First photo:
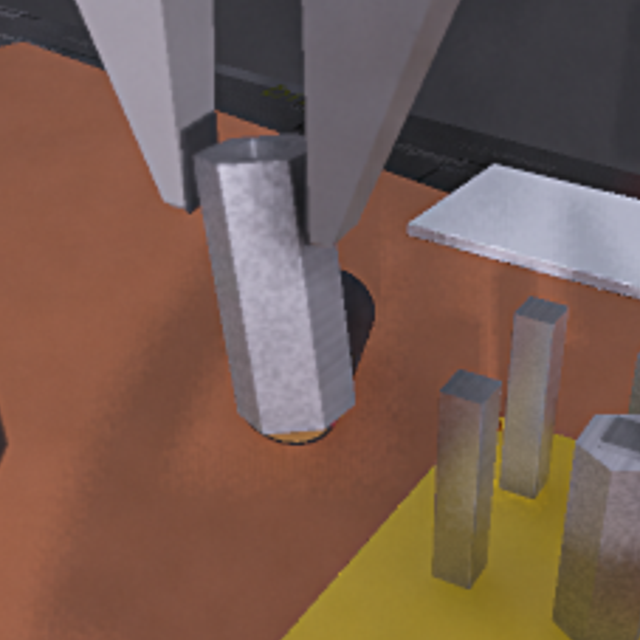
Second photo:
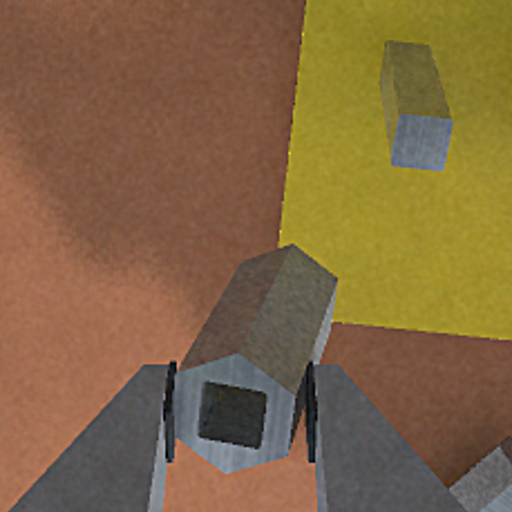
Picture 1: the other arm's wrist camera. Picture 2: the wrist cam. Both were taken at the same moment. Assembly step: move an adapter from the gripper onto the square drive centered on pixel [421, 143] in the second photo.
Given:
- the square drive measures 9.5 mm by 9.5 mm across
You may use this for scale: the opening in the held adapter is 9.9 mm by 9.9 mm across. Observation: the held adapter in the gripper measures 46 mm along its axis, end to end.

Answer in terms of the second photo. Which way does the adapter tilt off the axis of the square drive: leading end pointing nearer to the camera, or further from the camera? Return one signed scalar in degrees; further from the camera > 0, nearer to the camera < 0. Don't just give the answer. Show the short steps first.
Leading end at (286, 295)
30 mm back along its center line: (253, 367)
If it were straight, that would be at (280, 381)
The difference has a component of 14.5 px nearer to the camera
At about 5.29 px/mm, that's 14.5 / 5.29 = 2.7 mm
Its back end leans asin(2.7 / 30) = 5° that way, so its leading end points further from the camera
Answer: 5

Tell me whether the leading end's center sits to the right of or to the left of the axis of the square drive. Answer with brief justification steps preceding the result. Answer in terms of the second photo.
Leading end at (286, 295), square drive at (421, 143)
Gap along the axis ≈ 4.9 mm
Pushed straight on, it lands at (287, 283)
Its miss has a component of 141.3 px to the left
Scale that way ≈ 5.54 px/mm
Offset = 141.3 / 5.54 = 25.5 mm
Answer: Left

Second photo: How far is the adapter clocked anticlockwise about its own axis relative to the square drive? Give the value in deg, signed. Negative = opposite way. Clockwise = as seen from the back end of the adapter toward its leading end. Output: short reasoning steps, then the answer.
Across its leading end, its midline runs from (239, 286) to (334, 303)
Matched to the square drive, that would run from (239, 287) to (334, 303)
So it's rolled about 0°
Answer: 0

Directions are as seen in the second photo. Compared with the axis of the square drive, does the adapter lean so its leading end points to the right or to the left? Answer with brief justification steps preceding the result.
Leading end at (286, 295)
30 mm back along its center line: (253, 367)
If it were straight, that would be at (280, 381)
The difference has a component of 25.9 px to the left
At about 6.19 px/mm, that's 25.9 / 6.19 = 4.2 mm
Its back end leans asin(4.2 / 30) = 8° that way, so its leading end points to the right
Answer: Right

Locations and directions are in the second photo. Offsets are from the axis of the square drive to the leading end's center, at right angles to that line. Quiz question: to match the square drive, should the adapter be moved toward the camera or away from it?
Toward it

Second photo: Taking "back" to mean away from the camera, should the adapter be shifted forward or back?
forward
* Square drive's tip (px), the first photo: (471, 386)
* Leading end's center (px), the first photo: (297, 409)
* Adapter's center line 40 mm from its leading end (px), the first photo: (263, 186)
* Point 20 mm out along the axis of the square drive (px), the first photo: (476, 294)
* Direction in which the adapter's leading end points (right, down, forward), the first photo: [0.06, 0.87, 0.49]
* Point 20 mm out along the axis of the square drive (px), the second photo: (431, 186)
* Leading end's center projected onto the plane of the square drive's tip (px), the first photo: (298, 432)

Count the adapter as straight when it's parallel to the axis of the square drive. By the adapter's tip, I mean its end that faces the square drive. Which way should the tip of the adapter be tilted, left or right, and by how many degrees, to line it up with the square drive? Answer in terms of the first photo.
Left, 6 degrees

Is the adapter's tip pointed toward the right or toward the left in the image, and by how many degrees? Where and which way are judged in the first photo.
Toward the right, 6°
